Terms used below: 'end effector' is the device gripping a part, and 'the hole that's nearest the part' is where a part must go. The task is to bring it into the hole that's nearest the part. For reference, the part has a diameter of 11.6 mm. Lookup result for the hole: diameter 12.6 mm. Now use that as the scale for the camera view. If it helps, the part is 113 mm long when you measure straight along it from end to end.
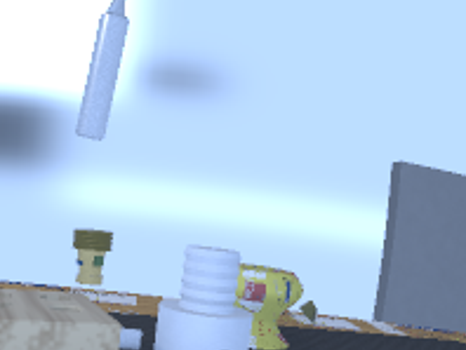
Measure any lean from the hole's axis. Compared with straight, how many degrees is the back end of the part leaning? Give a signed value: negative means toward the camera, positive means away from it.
-9°
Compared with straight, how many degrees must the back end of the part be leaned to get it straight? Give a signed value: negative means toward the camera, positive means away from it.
+9°
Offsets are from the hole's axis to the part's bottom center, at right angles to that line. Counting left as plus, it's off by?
-4 mm
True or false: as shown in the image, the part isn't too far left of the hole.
True
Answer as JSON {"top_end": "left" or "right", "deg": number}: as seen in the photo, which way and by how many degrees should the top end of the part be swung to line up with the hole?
{"top_end": "left", "deg": 7}
